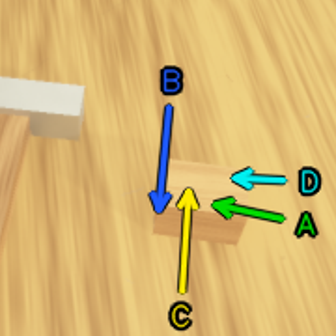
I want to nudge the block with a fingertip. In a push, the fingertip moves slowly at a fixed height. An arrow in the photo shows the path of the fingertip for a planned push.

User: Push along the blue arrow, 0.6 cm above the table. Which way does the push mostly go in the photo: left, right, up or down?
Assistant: down

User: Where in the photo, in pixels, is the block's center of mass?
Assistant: [199, 201]

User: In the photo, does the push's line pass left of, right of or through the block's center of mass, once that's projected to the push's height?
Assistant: Left of it

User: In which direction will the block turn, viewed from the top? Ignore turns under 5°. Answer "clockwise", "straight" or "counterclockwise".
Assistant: counterclockwise
